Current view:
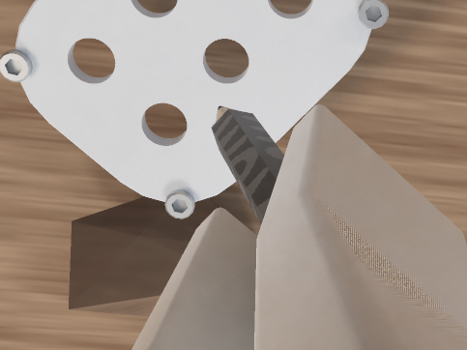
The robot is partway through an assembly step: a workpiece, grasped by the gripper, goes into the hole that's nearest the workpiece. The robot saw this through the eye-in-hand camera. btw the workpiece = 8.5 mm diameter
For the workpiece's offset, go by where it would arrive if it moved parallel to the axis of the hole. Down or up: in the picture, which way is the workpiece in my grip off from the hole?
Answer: down
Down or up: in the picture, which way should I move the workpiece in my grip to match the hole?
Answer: up
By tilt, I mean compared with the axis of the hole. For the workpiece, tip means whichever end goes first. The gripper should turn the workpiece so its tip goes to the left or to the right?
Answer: So the tip goes to the right.
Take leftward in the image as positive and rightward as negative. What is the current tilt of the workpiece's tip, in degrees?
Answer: 13.9°
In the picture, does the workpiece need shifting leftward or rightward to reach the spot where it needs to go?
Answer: It needs shifting leftward.
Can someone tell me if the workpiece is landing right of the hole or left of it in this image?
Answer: It's landing right of it.
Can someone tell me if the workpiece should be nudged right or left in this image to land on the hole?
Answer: It should be nudged left.
